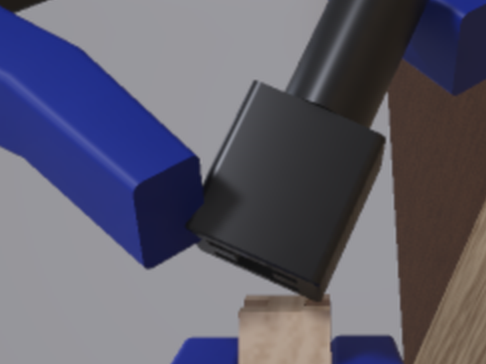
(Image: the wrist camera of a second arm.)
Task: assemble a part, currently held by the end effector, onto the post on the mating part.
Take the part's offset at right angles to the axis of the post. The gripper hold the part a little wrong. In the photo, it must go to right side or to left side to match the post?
Right side
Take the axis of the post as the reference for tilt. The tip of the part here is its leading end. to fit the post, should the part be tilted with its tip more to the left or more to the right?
right
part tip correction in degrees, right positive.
26
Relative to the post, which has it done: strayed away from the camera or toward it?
toward
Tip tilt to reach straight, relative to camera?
16° away from the camera.
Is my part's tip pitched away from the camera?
No.
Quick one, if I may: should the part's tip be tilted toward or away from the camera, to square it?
Away
